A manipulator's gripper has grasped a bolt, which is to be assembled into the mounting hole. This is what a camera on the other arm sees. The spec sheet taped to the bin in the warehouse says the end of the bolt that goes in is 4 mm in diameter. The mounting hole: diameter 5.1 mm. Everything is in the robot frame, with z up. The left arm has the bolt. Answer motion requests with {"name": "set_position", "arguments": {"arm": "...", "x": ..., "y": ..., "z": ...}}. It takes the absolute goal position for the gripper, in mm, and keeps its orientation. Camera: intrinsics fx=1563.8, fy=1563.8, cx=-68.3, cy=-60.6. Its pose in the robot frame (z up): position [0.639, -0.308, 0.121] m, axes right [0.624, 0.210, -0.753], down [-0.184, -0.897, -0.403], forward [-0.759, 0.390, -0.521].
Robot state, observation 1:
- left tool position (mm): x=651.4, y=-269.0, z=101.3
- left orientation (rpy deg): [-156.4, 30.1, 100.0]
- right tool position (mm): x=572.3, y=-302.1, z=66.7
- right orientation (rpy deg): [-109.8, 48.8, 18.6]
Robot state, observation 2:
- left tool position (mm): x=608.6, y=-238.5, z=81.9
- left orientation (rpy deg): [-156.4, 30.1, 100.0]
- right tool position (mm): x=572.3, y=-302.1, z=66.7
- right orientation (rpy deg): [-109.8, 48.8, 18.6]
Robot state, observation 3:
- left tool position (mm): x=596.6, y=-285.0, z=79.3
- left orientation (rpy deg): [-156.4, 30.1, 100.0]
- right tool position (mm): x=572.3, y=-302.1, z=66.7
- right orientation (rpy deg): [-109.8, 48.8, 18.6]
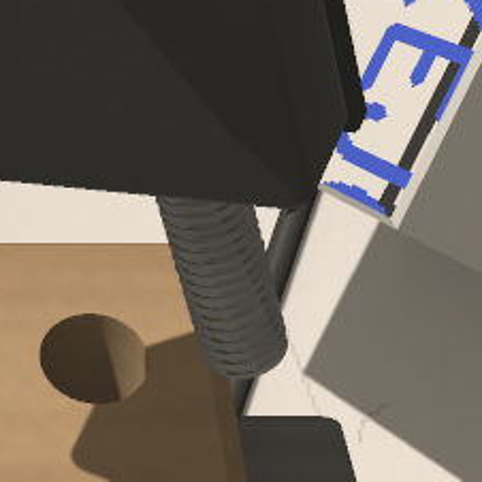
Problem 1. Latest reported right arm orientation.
[-109.8, 48.8, 18.6]
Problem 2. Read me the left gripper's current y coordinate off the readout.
-285.0 mm
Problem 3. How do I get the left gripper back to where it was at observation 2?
{"name": "set_position", "arguments": {"arm": "left", "x": 608.6, "y": -238.5, "z": 81.9}}
